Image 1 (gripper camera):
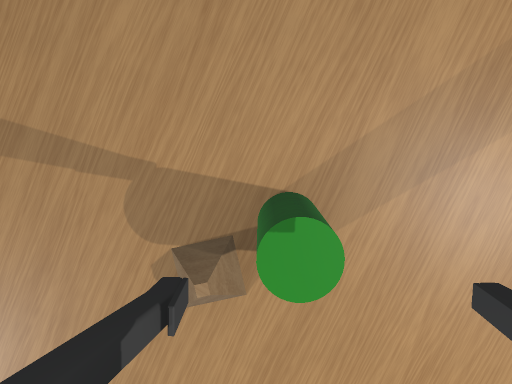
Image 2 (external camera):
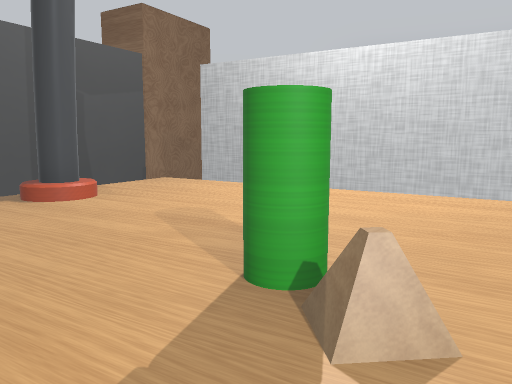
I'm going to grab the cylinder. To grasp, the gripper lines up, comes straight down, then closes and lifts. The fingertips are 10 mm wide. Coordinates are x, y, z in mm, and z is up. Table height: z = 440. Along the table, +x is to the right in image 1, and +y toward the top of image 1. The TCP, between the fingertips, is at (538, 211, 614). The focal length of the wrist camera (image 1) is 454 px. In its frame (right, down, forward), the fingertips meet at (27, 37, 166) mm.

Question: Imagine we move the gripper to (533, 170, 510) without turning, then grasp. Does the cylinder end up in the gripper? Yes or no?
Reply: No

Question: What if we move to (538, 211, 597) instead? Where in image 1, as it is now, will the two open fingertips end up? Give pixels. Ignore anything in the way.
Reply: (195, 273) and (451, 278)

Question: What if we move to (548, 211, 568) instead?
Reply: (226, 256) and (448, 260)
